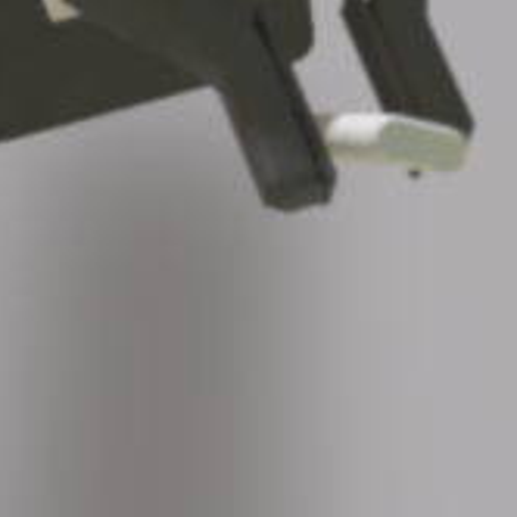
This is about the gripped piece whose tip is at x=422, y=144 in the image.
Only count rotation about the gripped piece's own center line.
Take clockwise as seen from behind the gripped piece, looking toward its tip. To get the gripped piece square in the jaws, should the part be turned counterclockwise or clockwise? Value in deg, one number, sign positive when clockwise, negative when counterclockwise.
29
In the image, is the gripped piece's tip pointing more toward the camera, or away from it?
Toward
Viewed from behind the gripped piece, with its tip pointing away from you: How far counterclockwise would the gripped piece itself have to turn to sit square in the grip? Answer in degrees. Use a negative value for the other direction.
-29
